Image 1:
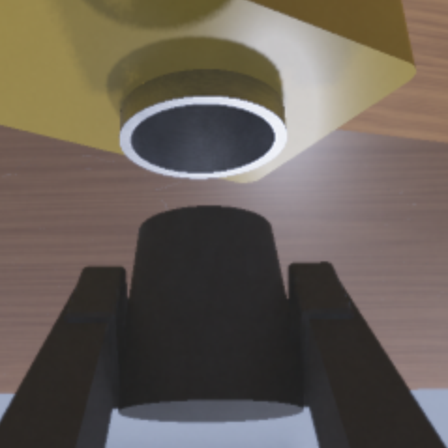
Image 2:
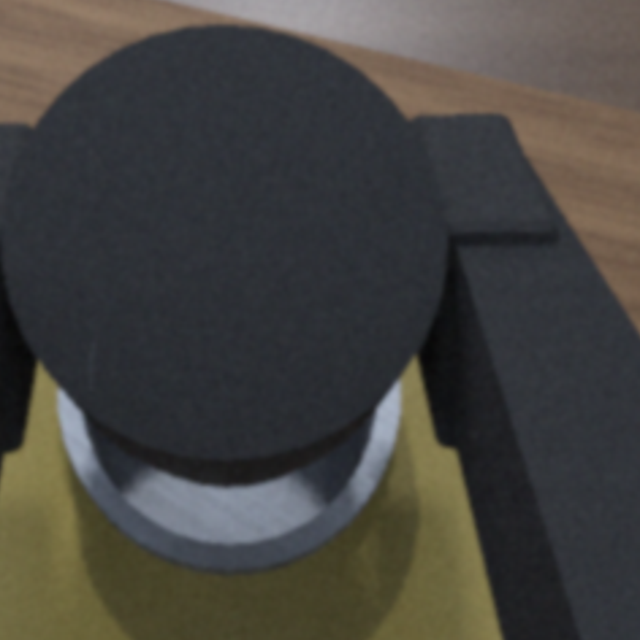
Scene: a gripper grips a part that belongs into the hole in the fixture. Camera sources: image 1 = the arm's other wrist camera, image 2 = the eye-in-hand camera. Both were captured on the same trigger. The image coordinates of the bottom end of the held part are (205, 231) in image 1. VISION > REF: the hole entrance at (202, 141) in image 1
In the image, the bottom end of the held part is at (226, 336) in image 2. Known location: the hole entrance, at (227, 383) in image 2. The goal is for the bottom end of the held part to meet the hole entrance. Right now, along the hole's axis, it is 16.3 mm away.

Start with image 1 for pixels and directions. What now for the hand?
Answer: It's lined up and straight, so guide it straight in.
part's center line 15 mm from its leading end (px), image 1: (207, 325)
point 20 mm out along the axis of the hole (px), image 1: (205, 253)
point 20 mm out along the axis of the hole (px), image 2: (226, 325)
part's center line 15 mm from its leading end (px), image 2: (224, 282)
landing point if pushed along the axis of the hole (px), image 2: (227, 382)
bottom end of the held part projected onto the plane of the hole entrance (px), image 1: (202, 142)
